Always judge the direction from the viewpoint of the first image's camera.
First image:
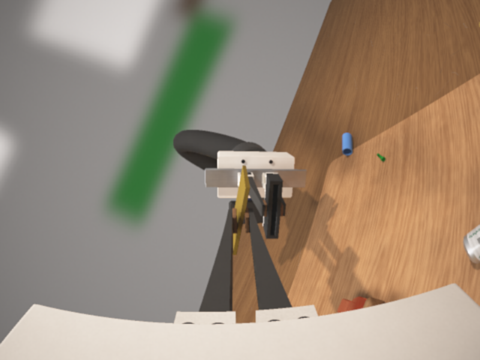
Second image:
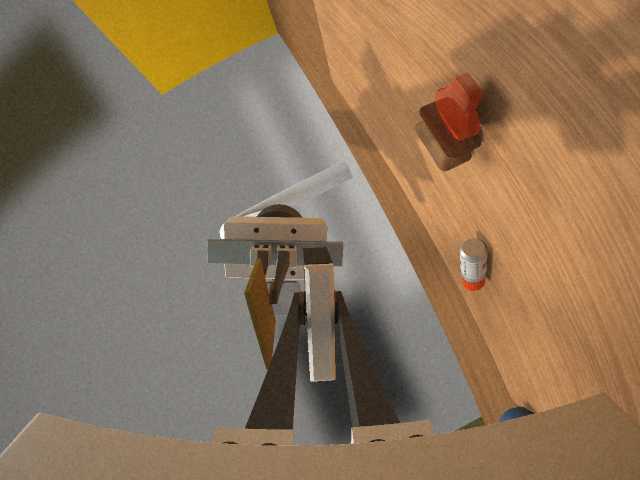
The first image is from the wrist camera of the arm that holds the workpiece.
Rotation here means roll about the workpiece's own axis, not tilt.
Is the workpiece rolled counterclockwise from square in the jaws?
No
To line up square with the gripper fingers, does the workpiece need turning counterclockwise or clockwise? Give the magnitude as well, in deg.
13° counterclockwise
